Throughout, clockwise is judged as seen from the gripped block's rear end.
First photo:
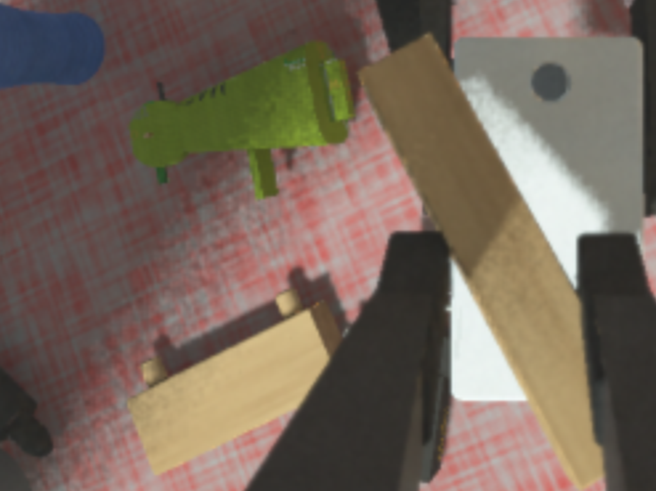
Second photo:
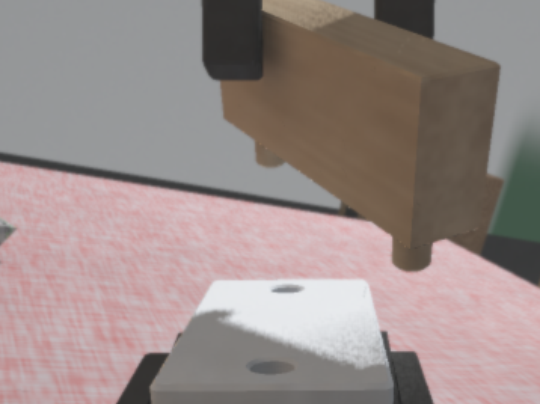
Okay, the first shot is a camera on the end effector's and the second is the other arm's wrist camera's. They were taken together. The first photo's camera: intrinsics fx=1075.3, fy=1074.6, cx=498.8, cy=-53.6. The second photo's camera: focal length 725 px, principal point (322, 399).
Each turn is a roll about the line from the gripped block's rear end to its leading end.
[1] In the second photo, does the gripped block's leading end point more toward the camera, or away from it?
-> Away
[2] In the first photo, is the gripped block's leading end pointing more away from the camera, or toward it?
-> Away
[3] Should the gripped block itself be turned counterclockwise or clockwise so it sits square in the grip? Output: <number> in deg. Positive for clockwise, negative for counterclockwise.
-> 30
